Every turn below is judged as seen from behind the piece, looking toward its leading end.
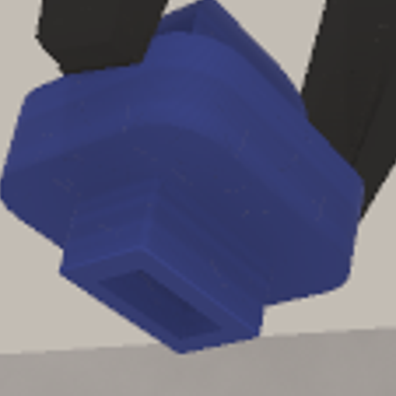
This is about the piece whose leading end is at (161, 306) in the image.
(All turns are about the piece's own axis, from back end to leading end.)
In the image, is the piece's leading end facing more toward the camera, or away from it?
Toward

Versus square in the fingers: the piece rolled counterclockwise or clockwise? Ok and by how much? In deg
3 deg clockwise

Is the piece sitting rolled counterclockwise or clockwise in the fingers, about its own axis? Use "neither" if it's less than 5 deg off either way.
neither
